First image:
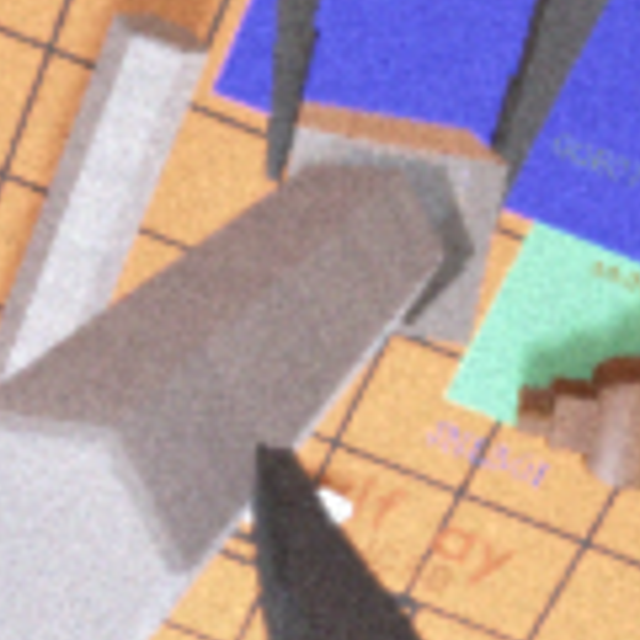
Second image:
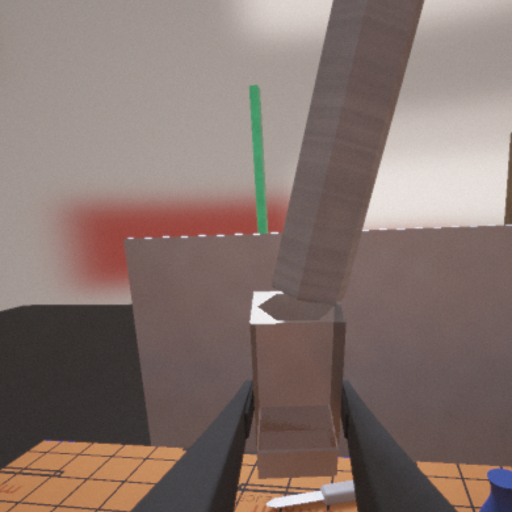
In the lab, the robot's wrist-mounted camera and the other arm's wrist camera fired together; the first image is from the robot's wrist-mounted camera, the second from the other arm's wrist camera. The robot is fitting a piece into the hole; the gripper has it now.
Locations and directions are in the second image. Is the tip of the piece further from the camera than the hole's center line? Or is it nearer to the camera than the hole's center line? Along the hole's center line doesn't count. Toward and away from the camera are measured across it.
further

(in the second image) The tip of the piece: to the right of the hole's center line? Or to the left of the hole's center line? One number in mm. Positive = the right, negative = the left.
4.4

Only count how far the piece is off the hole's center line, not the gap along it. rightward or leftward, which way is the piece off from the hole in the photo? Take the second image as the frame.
rightward

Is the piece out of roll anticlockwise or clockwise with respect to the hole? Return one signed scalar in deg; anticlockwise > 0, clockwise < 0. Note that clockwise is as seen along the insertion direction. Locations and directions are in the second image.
8

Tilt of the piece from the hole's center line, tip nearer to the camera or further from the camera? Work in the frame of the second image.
nearer

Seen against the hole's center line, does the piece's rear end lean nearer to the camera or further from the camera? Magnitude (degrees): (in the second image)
further, 9°

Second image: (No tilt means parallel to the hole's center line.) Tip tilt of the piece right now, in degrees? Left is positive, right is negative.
+13°

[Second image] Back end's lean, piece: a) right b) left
a
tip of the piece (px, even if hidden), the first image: (354, 242)
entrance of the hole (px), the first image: (383, 237)
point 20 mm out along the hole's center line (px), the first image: (387, 256)
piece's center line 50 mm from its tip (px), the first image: (264, 329)
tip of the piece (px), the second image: (307, 294)
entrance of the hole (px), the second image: (296, 305)
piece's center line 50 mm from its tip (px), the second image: (341, 158)
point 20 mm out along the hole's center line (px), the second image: (296, 255)
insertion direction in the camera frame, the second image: [-0.01, 0.90, 0.43]
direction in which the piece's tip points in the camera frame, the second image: [-0.23, 0.93, 0.28]
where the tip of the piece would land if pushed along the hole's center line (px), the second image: (307, 304)
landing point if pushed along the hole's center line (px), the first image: (354, 238)

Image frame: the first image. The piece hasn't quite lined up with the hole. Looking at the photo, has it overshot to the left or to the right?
It has overshot to the left.

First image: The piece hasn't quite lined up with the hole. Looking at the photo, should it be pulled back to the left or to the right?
It should be pulled back to the right.

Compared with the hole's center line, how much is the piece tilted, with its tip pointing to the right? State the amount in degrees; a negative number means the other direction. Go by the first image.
14

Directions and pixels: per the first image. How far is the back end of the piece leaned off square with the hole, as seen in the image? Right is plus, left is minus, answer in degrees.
-14°

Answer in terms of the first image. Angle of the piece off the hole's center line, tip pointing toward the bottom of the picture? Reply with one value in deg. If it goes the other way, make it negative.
-6
